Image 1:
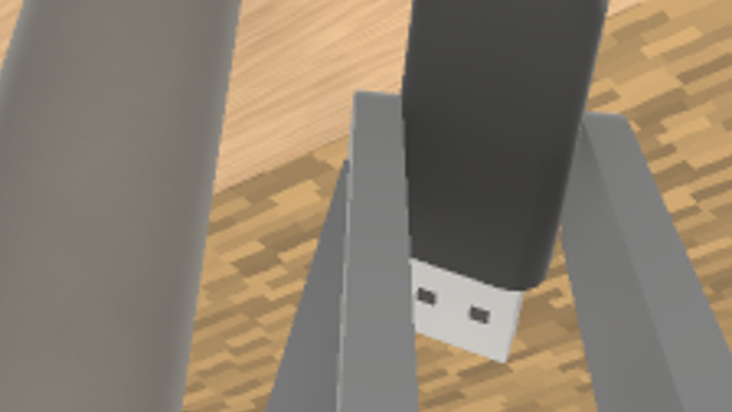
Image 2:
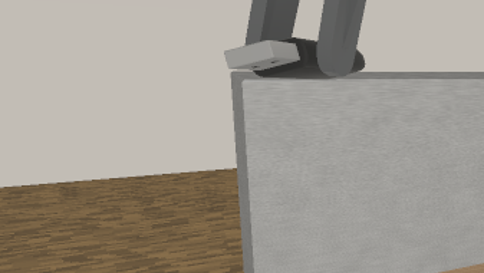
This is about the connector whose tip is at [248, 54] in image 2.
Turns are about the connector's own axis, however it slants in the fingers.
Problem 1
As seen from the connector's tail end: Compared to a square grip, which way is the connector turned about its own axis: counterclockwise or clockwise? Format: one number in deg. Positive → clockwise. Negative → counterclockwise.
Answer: 17.9
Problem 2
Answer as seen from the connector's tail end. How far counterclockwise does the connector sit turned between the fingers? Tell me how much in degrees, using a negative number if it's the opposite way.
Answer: -17.9
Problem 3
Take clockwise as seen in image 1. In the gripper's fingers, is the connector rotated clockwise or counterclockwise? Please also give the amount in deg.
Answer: clockwise, 17.9°
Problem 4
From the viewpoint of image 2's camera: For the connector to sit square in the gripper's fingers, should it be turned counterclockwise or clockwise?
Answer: clockwise
